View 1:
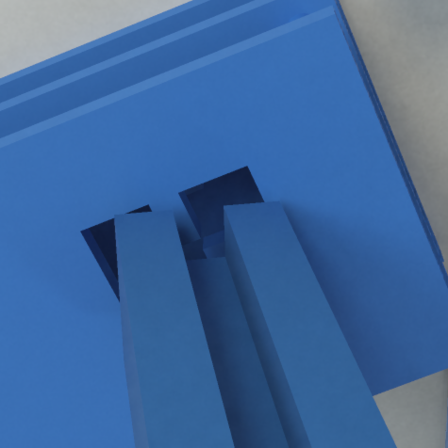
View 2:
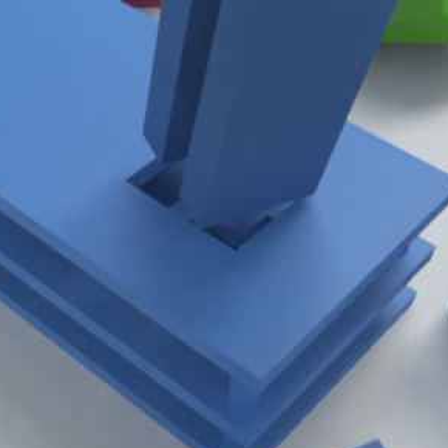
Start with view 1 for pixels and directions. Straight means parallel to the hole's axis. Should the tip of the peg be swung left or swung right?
It should be swung right.
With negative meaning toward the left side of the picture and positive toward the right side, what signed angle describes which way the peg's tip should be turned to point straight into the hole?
+8.2°
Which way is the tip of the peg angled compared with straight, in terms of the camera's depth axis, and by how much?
Away from the camera, 3.6°
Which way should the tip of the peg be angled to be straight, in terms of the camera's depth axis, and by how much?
Toward the camera, 3.6°
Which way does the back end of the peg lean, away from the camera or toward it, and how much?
Toward the camera, 3.6 degrees.
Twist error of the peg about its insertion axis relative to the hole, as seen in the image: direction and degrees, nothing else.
clockwise 22.2°
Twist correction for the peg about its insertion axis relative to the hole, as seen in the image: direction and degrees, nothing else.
counterclockwise 22.2°
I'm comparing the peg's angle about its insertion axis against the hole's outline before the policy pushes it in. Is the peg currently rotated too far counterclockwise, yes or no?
No.
